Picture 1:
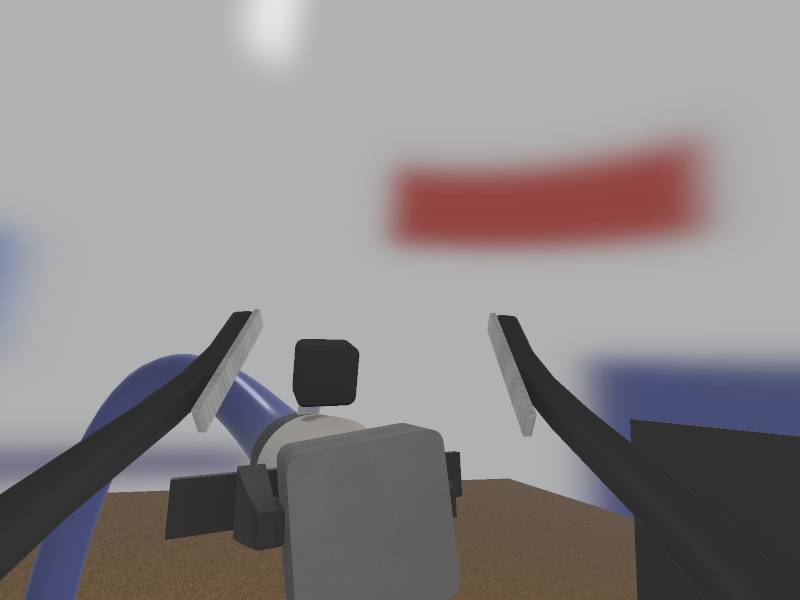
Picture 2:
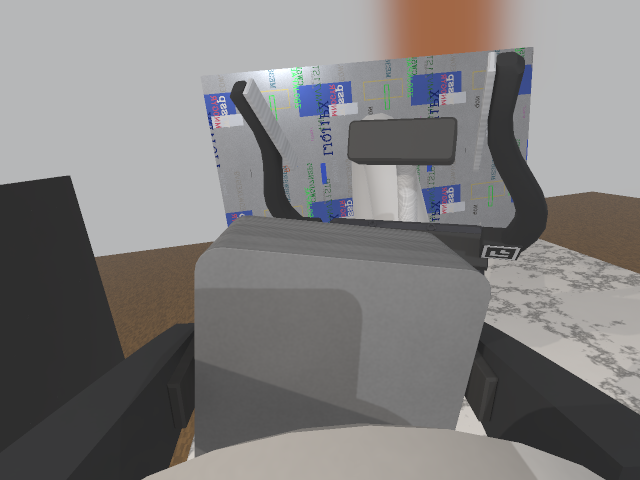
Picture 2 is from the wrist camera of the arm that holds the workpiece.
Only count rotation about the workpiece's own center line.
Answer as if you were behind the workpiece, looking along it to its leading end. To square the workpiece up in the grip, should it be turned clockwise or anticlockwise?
Anticlockwise
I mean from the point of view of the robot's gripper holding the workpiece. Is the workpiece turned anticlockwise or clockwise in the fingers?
Clockwise
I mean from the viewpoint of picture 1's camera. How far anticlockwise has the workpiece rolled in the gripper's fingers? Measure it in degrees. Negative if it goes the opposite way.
6
